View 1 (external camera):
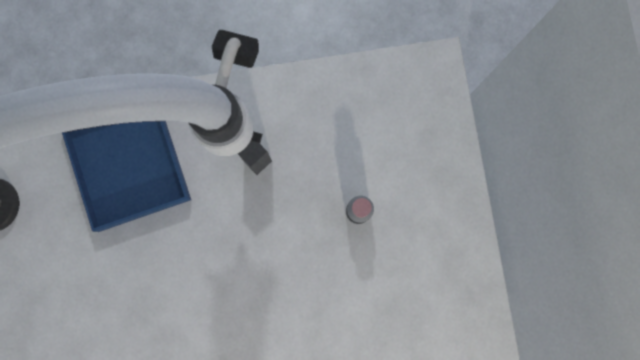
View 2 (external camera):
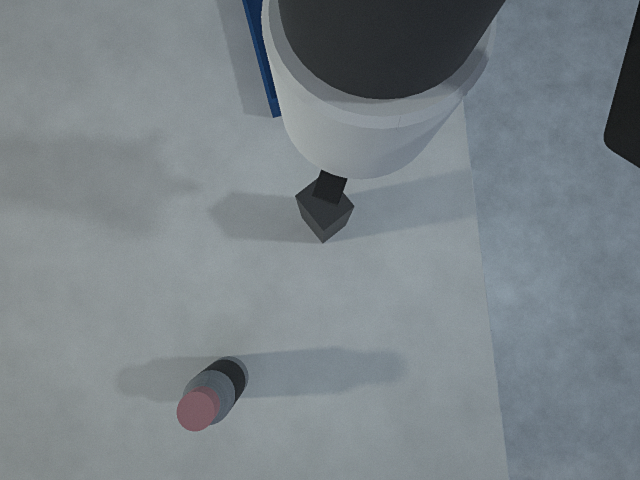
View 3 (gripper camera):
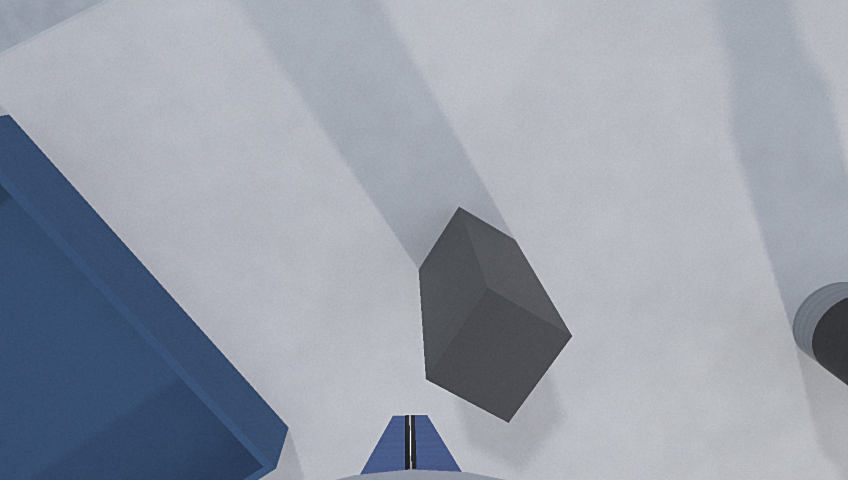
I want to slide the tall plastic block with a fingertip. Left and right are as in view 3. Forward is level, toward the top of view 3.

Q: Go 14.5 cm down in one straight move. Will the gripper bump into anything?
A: Yes
